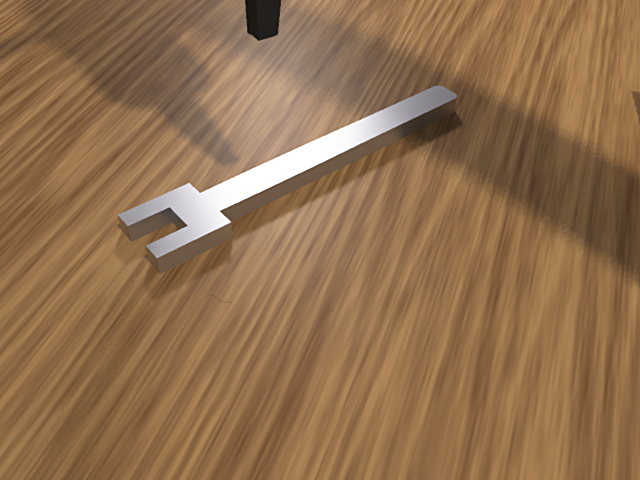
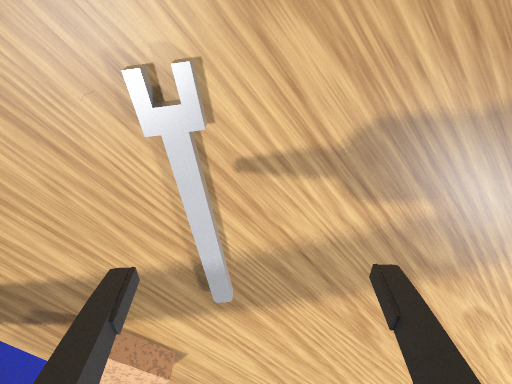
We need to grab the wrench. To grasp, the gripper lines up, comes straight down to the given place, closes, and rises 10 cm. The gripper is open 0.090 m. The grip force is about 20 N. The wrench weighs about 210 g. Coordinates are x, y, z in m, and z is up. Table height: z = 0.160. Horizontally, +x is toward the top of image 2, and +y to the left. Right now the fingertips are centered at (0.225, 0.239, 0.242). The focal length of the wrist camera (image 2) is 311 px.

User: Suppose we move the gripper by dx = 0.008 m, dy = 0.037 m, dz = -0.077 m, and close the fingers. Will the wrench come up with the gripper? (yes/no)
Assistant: yes

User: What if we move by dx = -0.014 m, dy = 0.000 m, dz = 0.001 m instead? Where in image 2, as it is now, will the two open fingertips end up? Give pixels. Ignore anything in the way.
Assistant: (144, 298) and (364, 295)

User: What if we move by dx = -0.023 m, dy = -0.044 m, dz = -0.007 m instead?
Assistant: (253, 295) and (453, 293)
